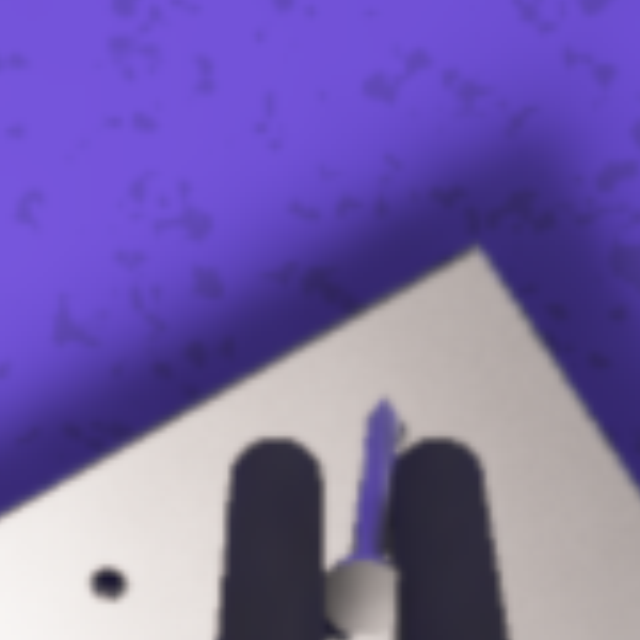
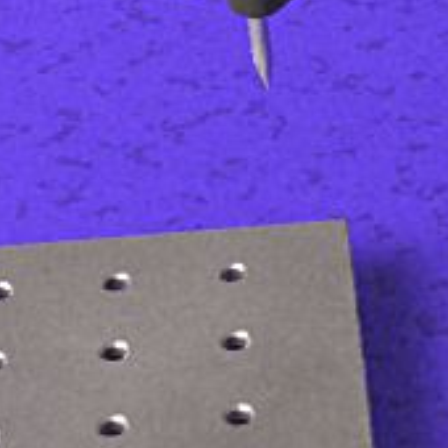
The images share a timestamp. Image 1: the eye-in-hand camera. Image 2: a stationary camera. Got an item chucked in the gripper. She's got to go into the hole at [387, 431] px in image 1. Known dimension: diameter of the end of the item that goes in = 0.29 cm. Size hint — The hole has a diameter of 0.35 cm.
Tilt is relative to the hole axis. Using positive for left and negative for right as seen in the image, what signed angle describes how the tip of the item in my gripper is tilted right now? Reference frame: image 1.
-2.3°
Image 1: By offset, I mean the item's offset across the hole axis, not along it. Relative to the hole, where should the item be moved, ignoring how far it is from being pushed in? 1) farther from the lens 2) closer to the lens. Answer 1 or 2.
1
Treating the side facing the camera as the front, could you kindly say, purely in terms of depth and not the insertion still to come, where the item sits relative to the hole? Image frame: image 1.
In front of it
